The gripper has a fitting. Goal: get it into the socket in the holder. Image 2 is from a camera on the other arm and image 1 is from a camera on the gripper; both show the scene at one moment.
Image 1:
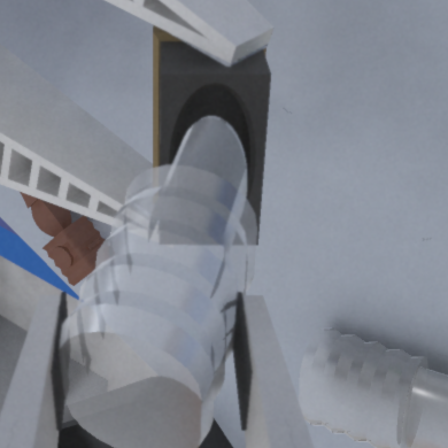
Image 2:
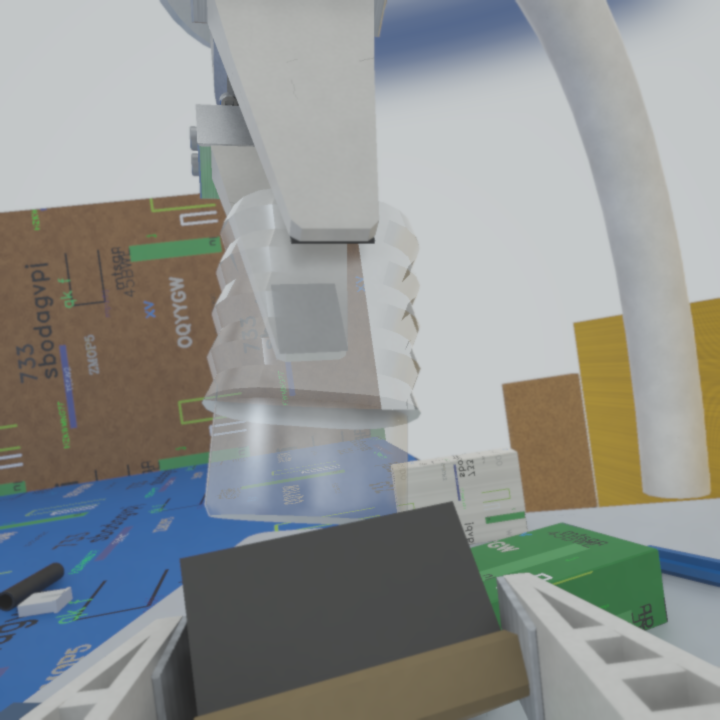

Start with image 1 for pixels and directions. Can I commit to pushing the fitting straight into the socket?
Not yet. Swing the fitting's back end 19° right and 12° to the near side, pivoting on its tip. Then guide it straight in.
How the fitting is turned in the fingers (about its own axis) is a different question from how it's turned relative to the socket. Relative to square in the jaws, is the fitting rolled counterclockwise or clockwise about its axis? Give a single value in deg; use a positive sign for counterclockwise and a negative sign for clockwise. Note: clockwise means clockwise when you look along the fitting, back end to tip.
2
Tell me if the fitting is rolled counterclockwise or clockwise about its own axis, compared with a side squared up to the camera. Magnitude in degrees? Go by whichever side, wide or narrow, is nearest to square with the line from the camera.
Counterclockwise, 14°
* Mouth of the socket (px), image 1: (212,164)
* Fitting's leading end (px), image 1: (213,176)
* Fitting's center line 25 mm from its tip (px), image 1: (178,269)
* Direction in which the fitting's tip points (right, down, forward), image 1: [0.30, -0.66, 0.69]
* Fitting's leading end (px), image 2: (308,520)
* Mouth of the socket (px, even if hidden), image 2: (316,553)
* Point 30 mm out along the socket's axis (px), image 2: (277,388)
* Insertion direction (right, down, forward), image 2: [0.27, 0.81, -0.53]
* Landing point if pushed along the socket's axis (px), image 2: (316,553)
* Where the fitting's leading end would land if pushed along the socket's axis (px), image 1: (211,164)
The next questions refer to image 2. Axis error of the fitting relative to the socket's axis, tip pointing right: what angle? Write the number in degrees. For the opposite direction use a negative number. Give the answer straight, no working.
-16
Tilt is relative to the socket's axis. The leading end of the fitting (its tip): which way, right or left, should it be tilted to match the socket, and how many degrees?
Right, 16°
